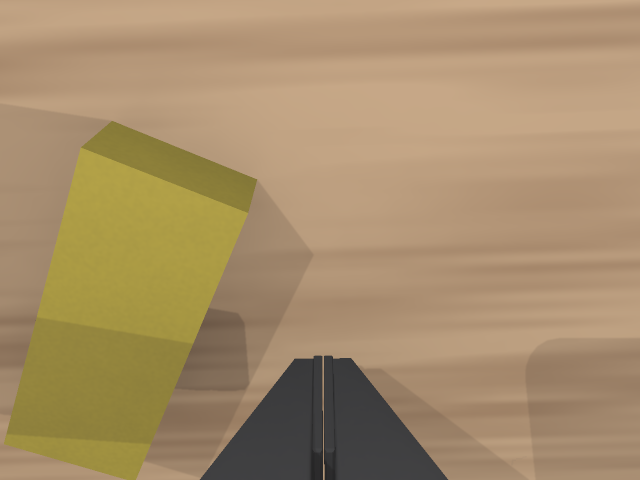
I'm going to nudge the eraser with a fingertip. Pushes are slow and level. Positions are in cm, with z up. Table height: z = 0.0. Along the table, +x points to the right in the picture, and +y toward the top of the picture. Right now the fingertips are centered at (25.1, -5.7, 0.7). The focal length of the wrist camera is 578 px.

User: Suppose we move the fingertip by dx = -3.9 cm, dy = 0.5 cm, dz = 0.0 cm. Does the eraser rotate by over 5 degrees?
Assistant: Yes

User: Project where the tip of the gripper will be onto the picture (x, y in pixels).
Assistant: (67, 367)

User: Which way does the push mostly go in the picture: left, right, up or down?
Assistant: left
